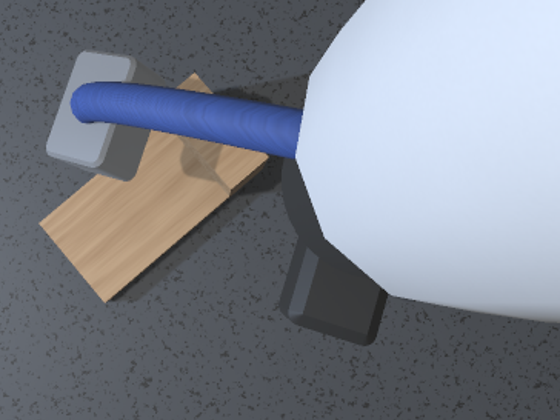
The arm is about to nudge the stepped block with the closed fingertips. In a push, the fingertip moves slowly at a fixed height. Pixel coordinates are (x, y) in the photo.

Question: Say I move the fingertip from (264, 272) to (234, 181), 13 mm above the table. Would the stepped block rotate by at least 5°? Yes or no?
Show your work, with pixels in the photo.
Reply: In the photo, it goes mostly up.
The center of mass is at (177, 171).
The push's line passes right of the center of mass.
Pushing up, right of the center of mass, turns it counterclockwise.
Answer: Yes
